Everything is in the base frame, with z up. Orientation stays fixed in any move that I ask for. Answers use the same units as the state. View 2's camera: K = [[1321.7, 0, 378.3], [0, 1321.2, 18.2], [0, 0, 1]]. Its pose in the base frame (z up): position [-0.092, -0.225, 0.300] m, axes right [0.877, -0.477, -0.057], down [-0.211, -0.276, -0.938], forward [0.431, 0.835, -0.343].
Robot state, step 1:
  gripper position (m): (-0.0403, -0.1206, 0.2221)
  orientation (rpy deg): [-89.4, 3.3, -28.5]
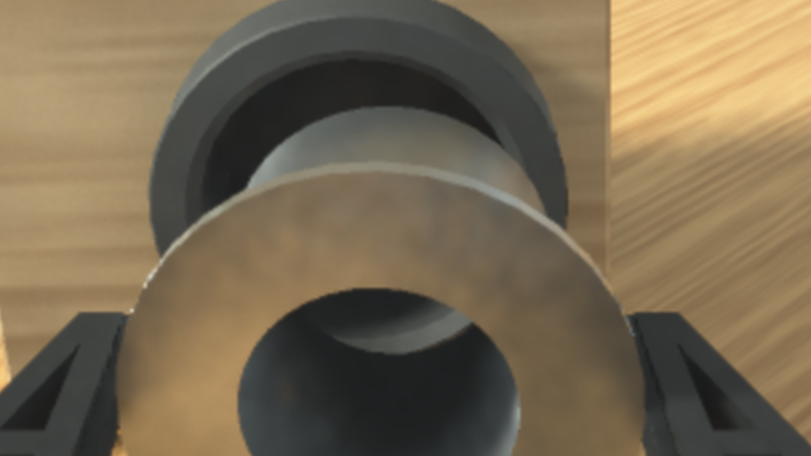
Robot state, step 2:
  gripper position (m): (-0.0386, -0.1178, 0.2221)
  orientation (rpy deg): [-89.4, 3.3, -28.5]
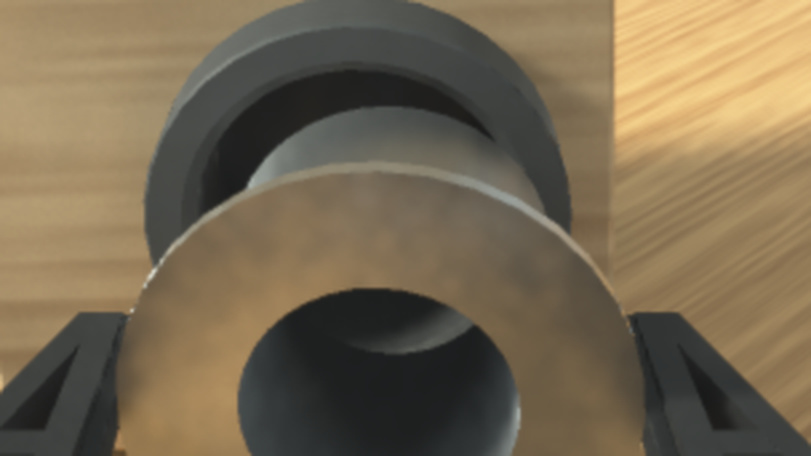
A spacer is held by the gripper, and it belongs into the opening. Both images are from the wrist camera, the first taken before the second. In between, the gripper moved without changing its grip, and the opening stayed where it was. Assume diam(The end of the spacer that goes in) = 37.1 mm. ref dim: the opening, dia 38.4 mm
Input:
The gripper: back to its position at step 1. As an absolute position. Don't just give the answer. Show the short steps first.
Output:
Now at (-0.0386, -0.1178, 0.2221)
Move by (-0.0017, -0.0028, 0.0000)
x: -0.0386 - 0.0017 = -0.0403
y: -0.1178 - 0.0028 = -0.1206
z: 0.2221 + 0.0000 = 0.2221
Answer: (-0.0403, -0.1206, 0.2221)
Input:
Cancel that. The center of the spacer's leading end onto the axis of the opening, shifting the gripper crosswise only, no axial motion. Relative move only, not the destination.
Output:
(-0.0035, 0.0020, 0.0019)
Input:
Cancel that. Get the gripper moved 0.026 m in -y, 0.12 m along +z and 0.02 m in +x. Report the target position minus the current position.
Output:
(0.0200, -0.0260, 0.1200)
